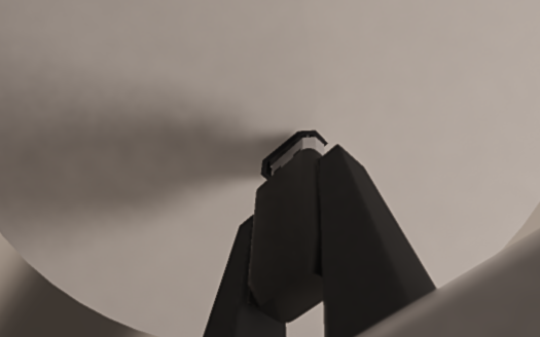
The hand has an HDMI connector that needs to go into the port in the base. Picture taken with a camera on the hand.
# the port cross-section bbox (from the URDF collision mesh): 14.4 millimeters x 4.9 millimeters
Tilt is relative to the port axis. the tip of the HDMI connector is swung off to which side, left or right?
right
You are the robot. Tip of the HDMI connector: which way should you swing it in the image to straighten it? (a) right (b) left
b
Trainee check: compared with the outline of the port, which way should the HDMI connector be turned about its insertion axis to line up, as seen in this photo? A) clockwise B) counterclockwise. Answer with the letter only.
A
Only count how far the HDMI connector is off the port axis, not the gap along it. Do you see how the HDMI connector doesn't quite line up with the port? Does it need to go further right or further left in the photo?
It needs to go further left.
